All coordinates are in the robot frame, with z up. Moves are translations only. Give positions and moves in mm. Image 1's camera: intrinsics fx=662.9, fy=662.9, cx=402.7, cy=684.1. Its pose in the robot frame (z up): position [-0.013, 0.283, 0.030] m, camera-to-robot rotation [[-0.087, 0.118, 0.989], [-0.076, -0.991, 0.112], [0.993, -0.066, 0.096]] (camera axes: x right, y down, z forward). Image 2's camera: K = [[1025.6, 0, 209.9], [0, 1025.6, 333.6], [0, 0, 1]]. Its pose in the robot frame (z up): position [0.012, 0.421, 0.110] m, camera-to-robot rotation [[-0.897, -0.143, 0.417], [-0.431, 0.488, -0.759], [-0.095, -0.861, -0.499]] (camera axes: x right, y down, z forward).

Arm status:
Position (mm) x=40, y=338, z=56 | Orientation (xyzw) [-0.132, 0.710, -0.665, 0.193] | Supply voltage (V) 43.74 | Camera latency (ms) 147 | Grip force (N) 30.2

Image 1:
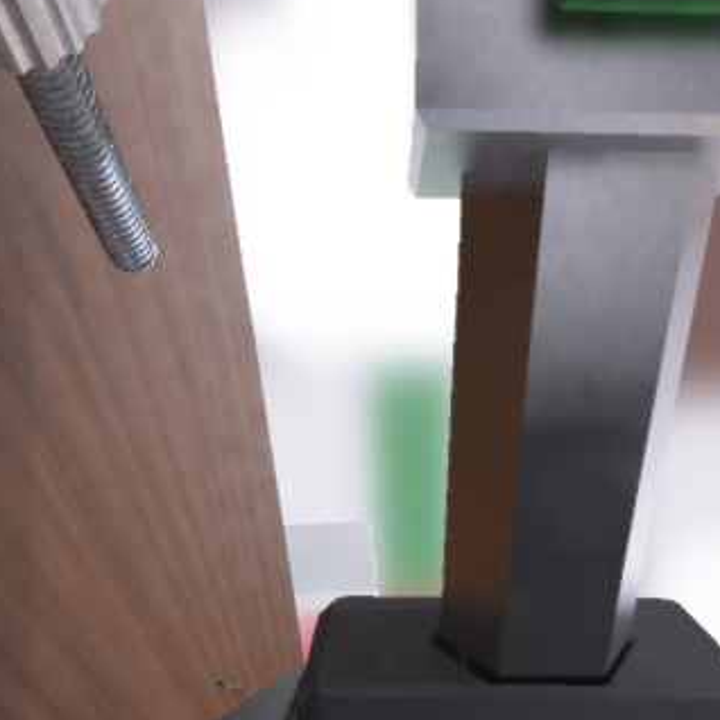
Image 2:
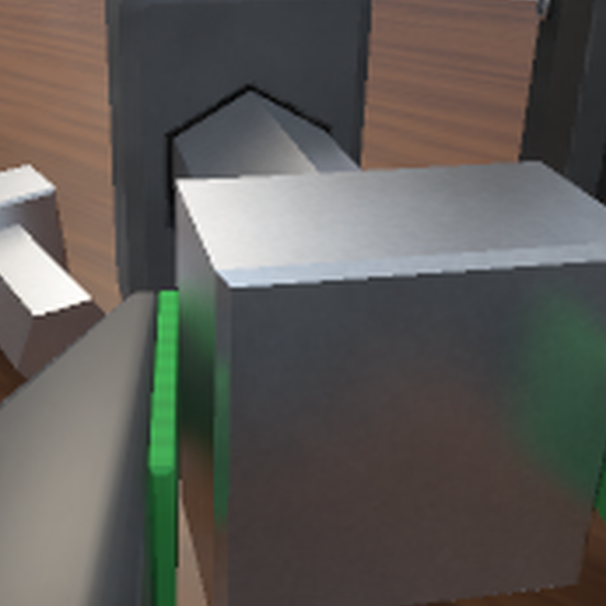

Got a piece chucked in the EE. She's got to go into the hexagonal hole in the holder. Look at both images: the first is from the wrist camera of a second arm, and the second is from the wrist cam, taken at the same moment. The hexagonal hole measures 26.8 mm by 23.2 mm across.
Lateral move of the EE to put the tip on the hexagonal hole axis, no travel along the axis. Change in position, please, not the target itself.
x=0, y=0, z=0
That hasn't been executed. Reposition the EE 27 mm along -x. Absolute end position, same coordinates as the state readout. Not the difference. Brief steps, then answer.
Now at x=40, y=338, z=56
Move by x=-27, y=0, z=0
x: 40 - 27 = 13
y: 338 + 0 = 338
z: 56 + 0 = 56
Answer: x=13, y=338, z=56
